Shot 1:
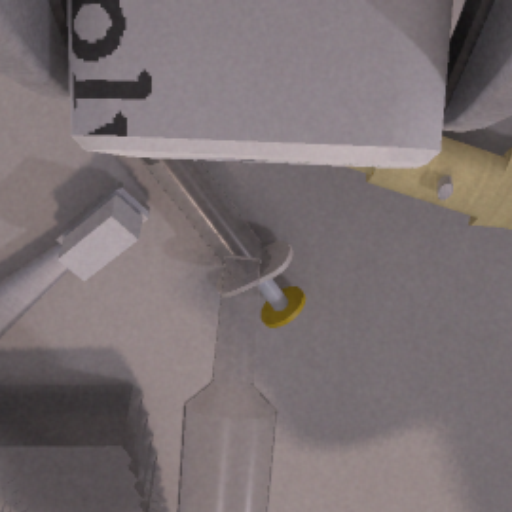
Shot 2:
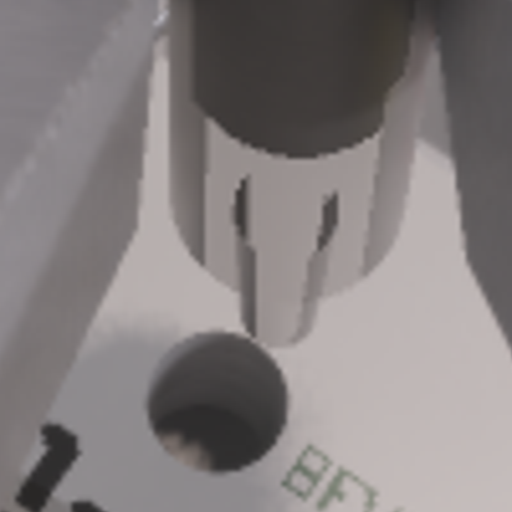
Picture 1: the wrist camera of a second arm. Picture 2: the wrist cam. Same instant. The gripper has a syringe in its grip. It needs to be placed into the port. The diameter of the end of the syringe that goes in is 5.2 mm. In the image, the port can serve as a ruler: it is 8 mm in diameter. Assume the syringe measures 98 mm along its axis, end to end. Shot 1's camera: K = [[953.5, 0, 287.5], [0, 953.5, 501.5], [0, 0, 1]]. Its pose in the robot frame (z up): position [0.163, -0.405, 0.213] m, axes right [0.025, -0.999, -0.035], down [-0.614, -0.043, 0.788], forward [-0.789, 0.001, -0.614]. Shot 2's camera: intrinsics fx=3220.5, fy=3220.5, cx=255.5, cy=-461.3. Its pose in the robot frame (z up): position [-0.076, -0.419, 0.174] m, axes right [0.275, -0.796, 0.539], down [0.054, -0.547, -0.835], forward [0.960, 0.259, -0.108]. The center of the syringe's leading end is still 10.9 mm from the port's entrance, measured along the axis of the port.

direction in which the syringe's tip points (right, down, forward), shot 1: [0.10, -0.94, -0.32]
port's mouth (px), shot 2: [217, 401]
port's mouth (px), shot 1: [238, 159]
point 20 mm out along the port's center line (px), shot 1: [234, 331]
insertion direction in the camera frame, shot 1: [0.04, -0.95, -0.31]
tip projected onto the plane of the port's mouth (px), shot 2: [263, 369]
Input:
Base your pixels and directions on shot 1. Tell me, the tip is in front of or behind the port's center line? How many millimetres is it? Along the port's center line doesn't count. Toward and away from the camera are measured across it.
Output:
in front, 3.1 mm
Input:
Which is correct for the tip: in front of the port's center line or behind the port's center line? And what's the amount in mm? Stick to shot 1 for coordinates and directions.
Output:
in front, 3.1 mm
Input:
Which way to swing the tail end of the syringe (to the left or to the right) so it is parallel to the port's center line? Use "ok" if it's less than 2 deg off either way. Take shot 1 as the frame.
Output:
right
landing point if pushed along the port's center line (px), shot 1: [245, 159]
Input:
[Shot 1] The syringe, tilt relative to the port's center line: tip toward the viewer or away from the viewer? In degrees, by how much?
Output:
toward, 1 deg
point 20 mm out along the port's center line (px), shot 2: [241, 290]
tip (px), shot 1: [242, 258]
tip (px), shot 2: [278, 310]
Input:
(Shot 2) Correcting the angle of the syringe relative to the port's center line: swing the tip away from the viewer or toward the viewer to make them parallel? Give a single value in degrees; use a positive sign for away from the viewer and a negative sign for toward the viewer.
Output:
1
